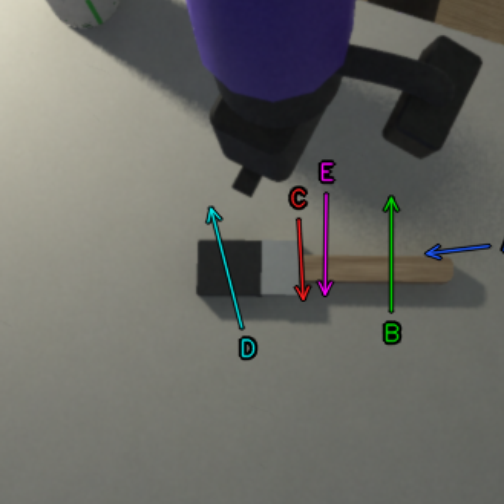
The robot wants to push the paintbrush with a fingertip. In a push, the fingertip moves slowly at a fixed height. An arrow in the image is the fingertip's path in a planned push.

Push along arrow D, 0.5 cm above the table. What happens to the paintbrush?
It slides, and turns clockwise by about 35° (seen from above).
